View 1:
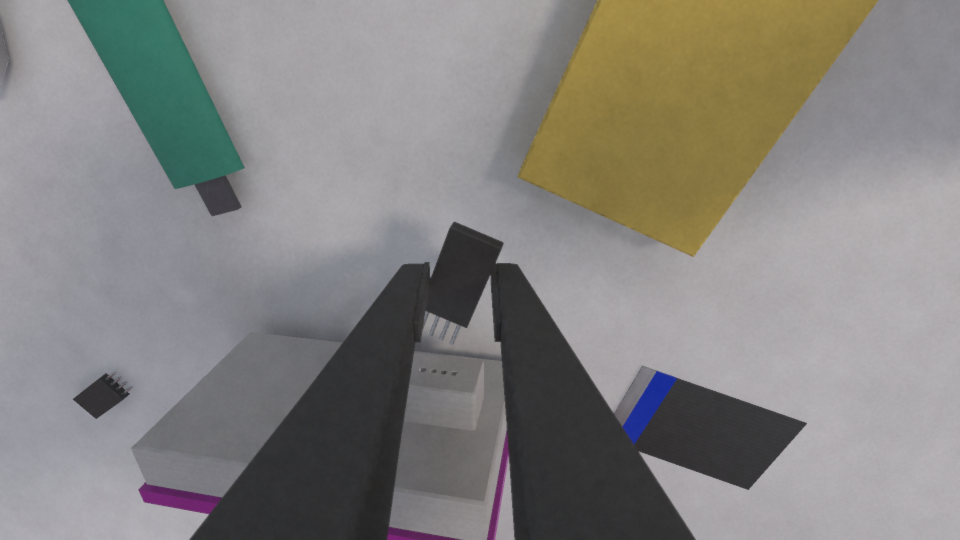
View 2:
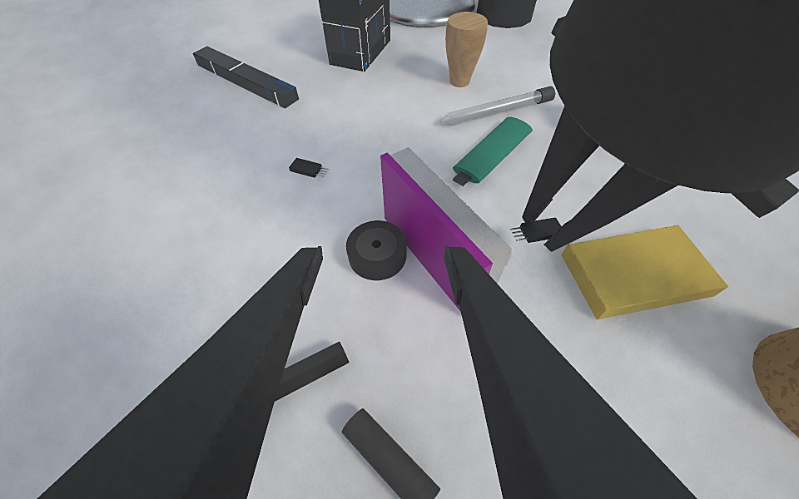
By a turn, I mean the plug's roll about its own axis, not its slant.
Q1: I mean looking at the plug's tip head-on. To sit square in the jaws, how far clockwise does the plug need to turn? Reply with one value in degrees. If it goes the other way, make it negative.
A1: 12

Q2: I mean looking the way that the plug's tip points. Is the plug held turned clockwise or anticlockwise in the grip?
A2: clockwise

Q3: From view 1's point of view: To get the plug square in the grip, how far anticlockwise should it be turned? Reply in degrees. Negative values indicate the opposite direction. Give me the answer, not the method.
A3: 12

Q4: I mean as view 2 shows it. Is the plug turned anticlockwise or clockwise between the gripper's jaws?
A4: anticlockwise

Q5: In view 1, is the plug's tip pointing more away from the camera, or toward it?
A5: away
